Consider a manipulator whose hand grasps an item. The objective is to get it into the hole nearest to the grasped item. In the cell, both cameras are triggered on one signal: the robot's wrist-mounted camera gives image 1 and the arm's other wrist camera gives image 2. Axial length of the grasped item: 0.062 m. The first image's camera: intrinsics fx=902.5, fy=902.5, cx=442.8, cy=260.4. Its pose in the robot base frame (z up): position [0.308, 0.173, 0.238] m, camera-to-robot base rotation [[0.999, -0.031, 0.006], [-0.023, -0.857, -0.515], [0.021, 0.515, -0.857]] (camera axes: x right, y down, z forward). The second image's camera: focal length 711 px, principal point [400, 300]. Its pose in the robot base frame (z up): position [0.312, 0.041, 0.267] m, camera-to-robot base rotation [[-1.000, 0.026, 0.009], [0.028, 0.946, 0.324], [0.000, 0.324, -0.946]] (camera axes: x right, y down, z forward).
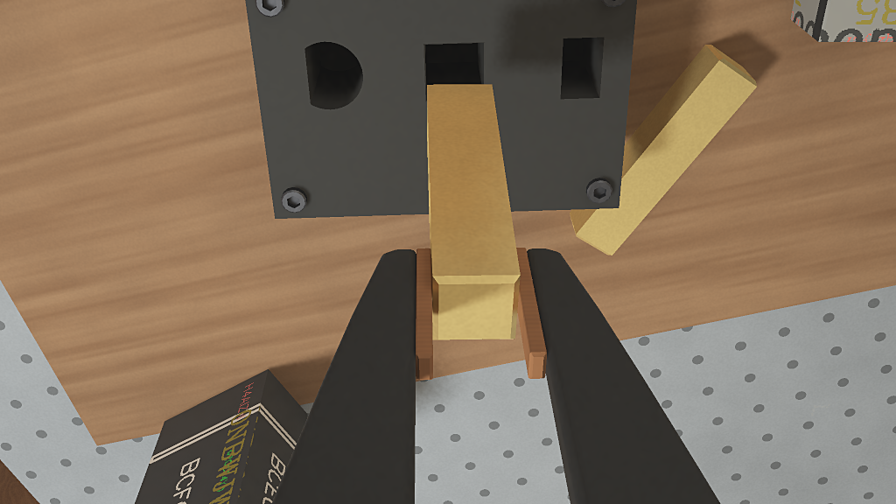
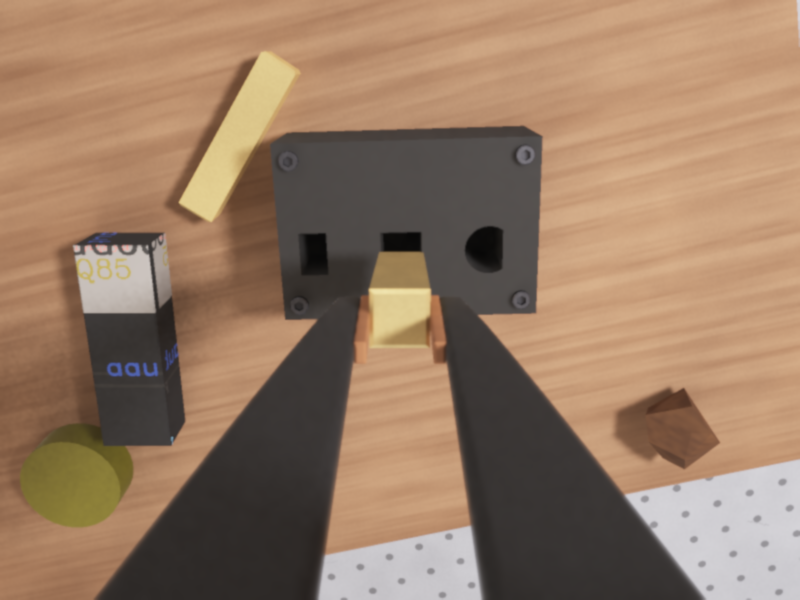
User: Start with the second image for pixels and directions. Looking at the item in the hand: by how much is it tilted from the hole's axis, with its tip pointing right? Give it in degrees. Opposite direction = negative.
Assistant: 0
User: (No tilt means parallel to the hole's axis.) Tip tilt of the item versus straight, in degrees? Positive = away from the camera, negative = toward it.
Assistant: +8°
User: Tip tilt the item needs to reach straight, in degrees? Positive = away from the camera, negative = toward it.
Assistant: -8°
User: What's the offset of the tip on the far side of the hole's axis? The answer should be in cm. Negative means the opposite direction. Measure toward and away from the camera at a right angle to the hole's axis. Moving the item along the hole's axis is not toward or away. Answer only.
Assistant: +0.01
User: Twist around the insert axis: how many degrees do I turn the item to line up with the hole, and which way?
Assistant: 2°, counterclockwise
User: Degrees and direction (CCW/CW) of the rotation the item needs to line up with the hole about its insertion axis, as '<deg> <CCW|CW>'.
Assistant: 2 CCW
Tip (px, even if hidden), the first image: [458, 111]
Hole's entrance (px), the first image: [454, 72]
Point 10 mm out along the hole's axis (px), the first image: [456, 87]
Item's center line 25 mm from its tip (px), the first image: [464, 177]
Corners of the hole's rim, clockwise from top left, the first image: [424, 44], [484, 43], [484, 99], [426, 101]
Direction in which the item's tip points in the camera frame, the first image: [-0.03, -0.62, 0.78]
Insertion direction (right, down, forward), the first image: [-0.02, -0.51, 0.86]
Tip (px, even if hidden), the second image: [401, 273]
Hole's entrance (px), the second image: [401, 252]
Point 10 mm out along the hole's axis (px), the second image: [401, 260]
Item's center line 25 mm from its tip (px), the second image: [400, 288]
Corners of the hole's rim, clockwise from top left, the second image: [380, 233], [420, 232], [421, 270], [381, 272]
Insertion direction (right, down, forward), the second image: [0.00, -0.32, 0.95]
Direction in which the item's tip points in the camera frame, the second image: [0.01, -0.20, 0.98]
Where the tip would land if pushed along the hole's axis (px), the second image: [401, 252]
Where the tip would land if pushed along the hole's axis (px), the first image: [454, 72]
